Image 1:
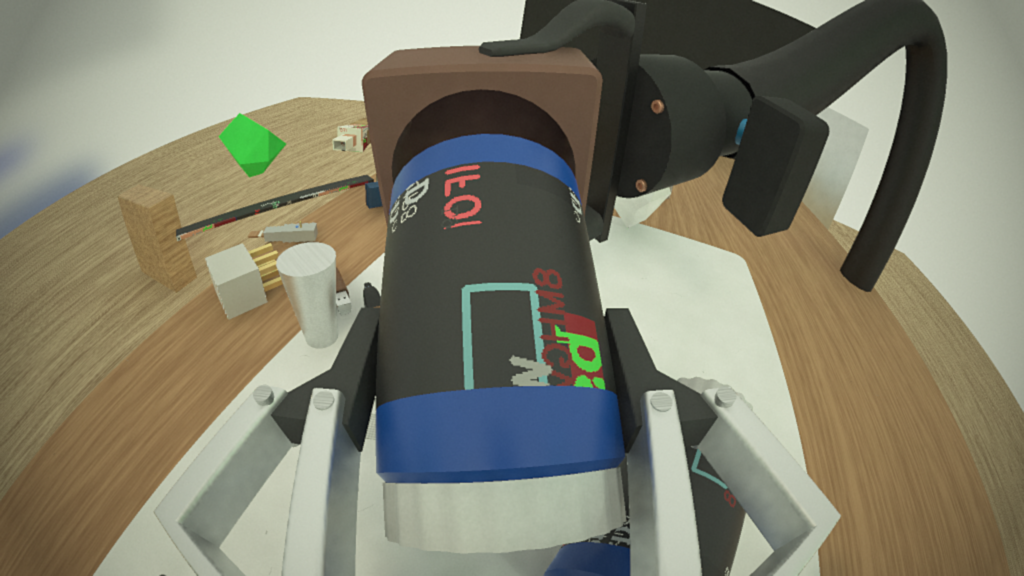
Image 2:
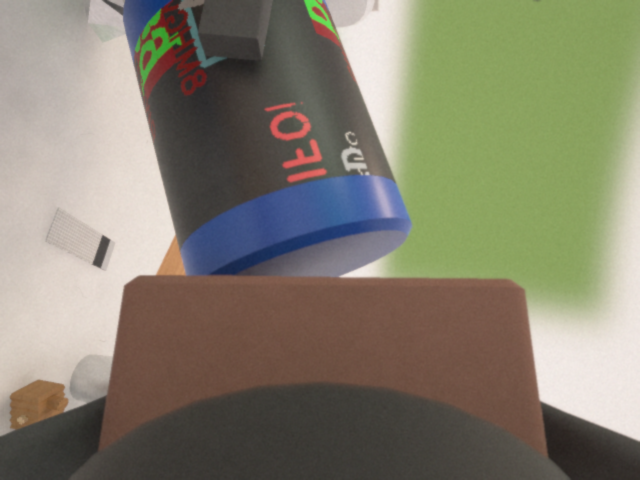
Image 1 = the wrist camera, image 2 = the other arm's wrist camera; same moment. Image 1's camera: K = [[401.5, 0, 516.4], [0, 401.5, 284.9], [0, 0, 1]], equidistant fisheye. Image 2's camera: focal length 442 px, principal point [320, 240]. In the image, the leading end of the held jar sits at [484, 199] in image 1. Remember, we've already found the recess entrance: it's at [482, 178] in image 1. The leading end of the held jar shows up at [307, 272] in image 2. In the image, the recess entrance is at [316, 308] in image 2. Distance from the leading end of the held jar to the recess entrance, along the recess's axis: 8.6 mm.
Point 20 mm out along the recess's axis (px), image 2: [317, 229]
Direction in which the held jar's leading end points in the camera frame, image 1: [-0.08, -0.89, 0.45]
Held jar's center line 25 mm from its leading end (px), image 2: [277, 180]
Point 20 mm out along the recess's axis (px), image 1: [479, 213]

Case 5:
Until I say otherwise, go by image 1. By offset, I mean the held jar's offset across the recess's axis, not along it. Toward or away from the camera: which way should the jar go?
Toward the camera

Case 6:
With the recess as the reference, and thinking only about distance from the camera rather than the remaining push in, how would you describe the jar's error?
Further from the camera than the target
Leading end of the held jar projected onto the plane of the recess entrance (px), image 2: [306, 307]
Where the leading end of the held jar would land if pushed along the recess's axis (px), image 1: [486, 184]
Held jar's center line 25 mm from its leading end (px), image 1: [488, 272]

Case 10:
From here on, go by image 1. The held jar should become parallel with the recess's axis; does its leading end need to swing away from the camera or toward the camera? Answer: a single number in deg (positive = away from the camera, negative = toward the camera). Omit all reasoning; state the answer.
18

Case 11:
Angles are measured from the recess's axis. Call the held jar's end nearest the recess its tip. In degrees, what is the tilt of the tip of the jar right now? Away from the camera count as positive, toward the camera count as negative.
-18°
